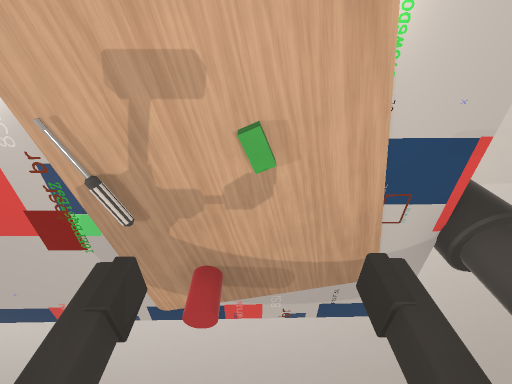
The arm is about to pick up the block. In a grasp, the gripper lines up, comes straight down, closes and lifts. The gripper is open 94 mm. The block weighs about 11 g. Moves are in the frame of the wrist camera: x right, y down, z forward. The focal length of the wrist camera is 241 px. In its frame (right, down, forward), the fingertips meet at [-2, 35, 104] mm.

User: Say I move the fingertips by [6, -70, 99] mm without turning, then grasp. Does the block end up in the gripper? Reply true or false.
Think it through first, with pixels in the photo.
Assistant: Open fingertips: [205, 150] and [316, 149]
Their height above the table: 18 mm
Way in: clear.
Between the pads: nothing. They close 3 mm short of it.
Answer: false

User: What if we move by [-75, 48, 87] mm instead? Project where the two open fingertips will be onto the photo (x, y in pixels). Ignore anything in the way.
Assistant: [99, 296] and [219, 294]

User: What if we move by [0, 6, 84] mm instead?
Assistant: [193, 244] and [313, 242]

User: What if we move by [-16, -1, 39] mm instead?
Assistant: [145, 250] and [304, 248]

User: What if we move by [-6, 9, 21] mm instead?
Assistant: [150, 277] and [332, 275]
